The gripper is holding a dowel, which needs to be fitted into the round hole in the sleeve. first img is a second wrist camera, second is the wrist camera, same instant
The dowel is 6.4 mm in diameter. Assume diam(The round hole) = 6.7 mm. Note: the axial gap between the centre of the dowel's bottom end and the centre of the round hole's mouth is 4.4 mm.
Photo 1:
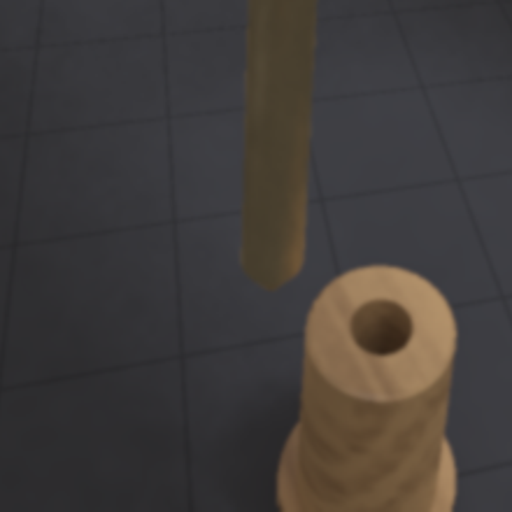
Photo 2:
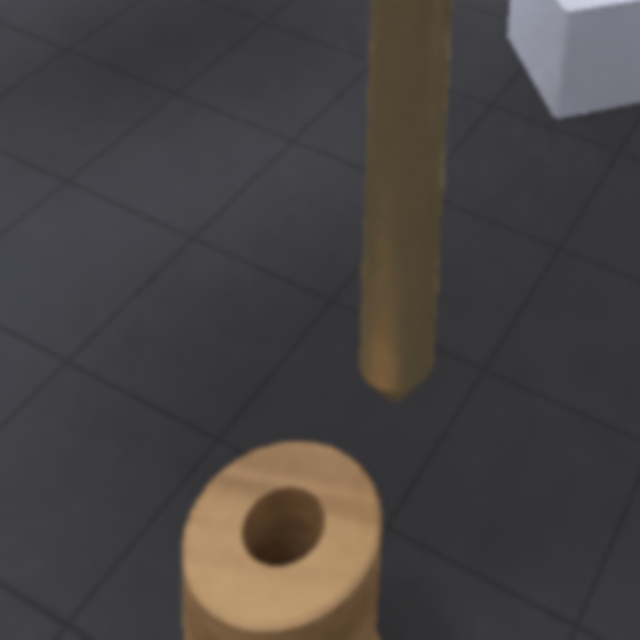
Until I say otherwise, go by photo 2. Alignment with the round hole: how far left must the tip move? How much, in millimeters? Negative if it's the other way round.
9
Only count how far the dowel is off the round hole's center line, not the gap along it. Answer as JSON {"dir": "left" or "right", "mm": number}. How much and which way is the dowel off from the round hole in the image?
{"dir": "right", "mm": 9}
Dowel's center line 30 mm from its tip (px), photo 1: (280, 50)
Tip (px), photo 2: (395, 394)
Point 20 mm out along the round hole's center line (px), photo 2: (287, 336)
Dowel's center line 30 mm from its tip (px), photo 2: (407, 106)
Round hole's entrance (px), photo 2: (283, 525)
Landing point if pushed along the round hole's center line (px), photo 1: (269, 317)
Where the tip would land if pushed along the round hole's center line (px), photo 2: (393, 432)
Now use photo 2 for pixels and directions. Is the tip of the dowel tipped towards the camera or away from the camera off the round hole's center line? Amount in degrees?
Towards, 1°
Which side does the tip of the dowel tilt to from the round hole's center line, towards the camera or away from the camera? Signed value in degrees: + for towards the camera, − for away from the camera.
1
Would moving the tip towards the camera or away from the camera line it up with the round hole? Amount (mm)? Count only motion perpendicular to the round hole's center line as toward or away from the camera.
Towards, 8 mm
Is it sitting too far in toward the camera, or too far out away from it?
Too far out away from it
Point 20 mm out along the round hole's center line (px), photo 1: (396, 175)
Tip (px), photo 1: (271, 285)
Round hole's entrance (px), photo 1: (381, 326)
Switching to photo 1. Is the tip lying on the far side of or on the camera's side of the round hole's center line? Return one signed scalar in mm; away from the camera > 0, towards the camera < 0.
1
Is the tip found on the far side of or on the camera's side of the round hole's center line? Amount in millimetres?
Far side, 1 mm
